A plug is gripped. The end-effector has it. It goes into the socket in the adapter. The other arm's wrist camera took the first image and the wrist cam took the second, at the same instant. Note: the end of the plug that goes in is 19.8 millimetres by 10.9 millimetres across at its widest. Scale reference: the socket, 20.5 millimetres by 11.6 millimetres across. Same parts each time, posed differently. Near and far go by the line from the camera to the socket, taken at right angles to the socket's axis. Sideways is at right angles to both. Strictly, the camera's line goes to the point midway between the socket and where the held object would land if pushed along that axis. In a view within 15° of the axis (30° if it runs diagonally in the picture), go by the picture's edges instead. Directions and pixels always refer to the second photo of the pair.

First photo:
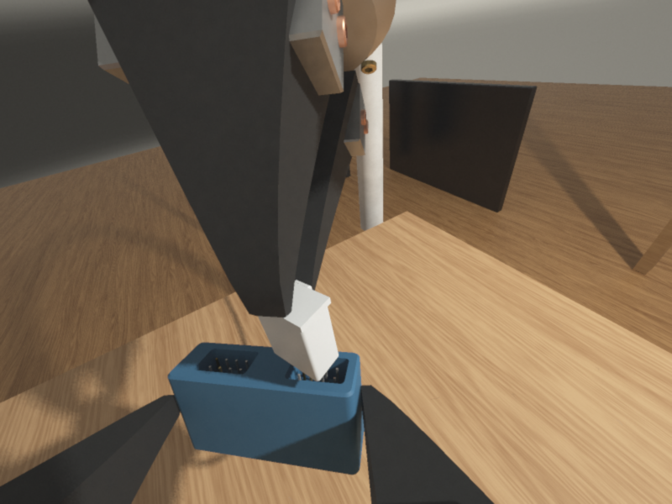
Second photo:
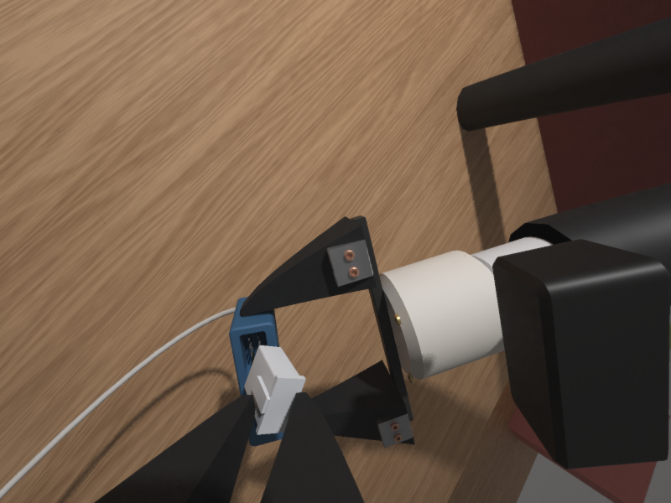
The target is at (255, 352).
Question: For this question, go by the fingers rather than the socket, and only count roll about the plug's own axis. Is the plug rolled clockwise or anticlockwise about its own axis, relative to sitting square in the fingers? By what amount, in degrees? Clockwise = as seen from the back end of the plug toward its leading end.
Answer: 28 deg clockwise

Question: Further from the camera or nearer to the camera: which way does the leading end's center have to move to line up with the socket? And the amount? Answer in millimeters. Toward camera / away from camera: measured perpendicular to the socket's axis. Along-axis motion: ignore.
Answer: 2 mm nearer

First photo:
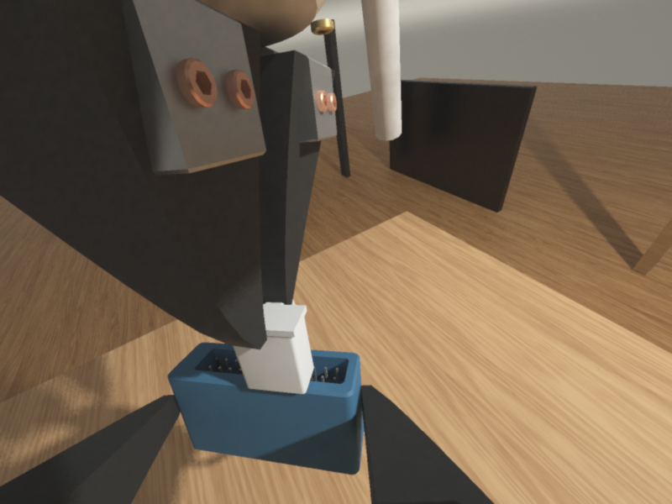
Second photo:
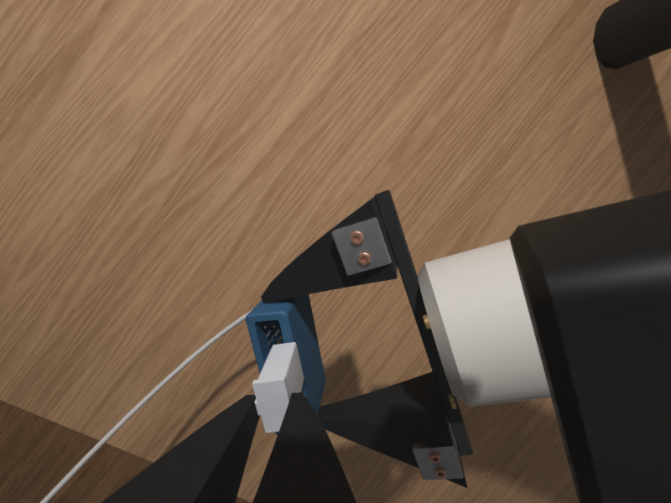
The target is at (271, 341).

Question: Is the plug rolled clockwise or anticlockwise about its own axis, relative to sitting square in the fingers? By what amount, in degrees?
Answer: 5 deg anticlockwise

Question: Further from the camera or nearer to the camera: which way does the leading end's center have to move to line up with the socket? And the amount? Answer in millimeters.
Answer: 5 mm nearer

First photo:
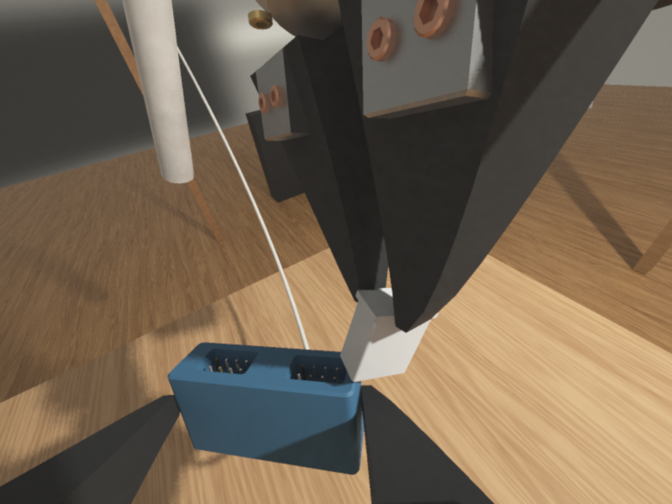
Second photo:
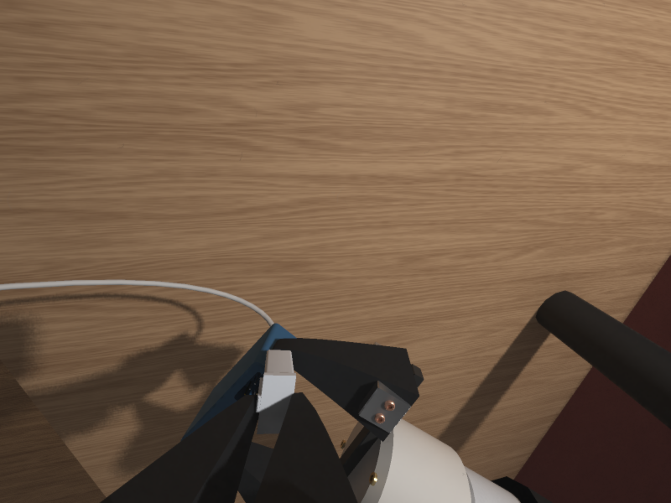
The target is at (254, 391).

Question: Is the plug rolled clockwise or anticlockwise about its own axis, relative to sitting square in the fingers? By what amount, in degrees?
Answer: 11 deg clockwise

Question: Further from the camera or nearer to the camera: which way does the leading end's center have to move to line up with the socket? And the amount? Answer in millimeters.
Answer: 18 mm further

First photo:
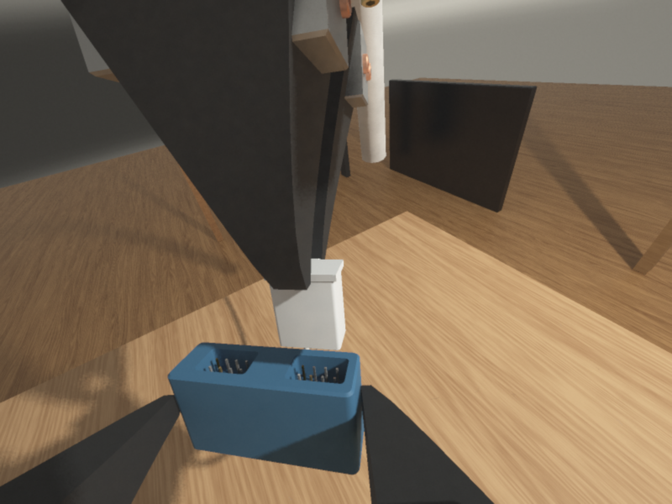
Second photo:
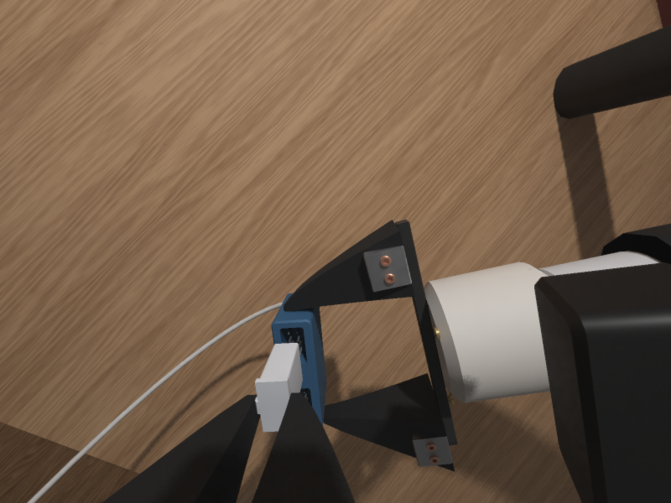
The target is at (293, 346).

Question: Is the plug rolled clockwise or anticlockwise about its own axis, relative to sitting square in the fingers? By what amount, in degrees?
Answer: 0 deg

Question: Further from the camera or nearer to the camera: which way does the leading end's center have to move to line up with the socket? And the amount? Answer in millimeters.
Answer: 0 mm

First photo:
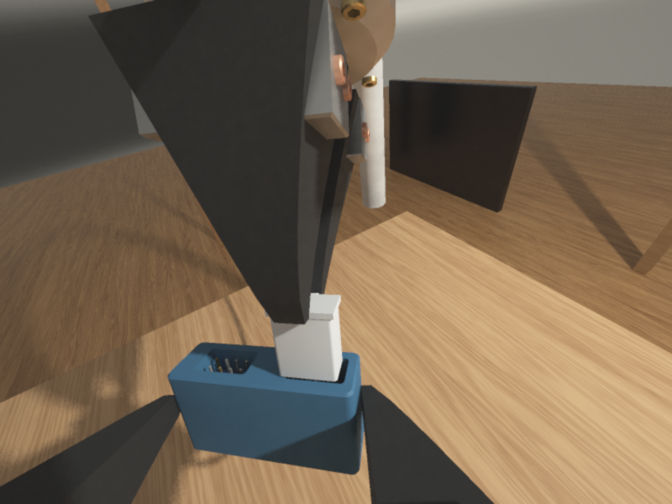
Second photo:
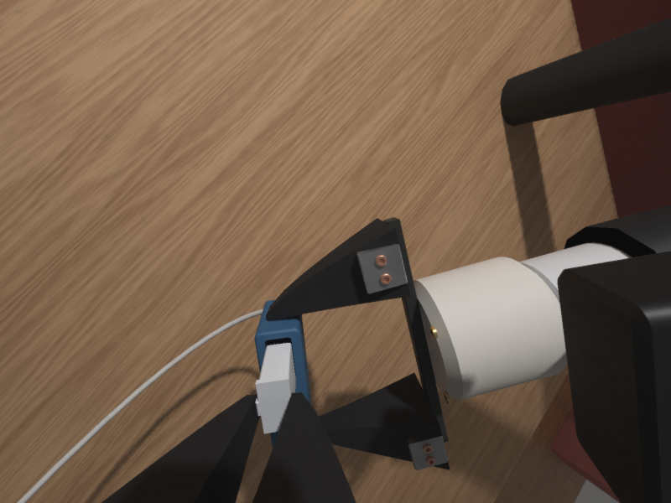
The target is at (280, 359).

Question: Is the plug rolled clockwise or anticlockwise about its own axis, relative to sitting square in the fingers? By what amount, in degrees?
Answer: 0 deg

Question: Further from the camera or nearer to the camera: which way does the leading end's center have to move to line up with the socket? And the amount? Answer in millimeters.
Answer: 2 mm nearer

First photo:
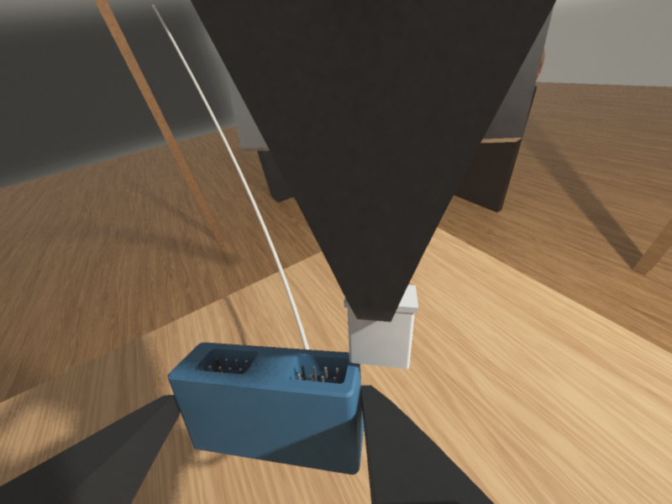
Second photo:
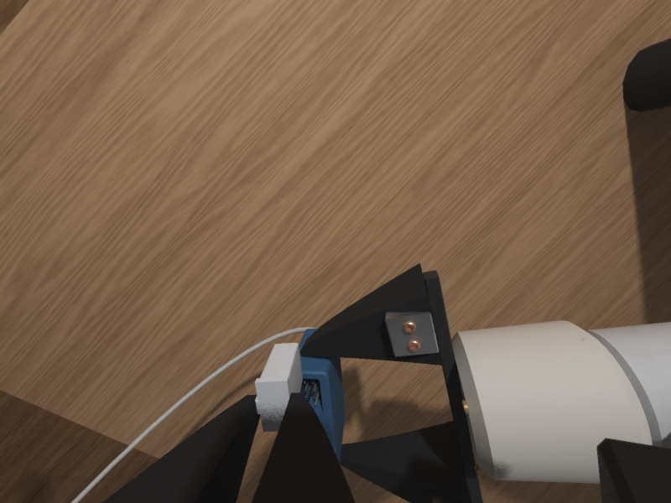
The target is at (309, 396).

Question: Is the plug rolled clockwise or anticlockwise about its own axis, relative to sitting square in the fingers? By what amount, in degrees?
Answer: 0 deg

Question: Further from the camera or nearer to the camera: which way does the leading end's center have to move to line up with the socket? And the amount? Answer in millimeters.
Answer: 17 mm further
